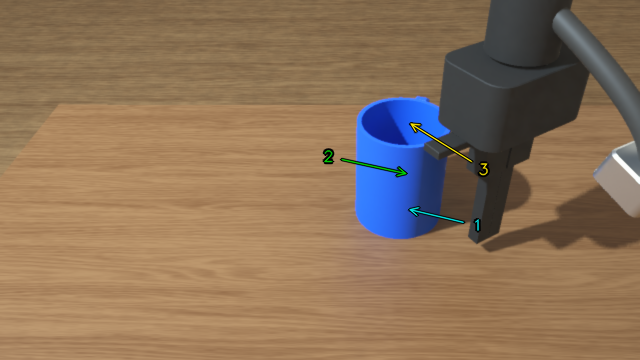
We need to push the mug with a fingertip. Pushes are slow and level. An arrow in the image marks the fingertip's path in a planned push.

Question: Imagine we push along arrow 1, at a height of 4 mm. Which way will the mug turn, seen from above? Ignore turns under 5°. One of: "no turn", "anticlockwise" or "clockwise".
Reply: clockwise
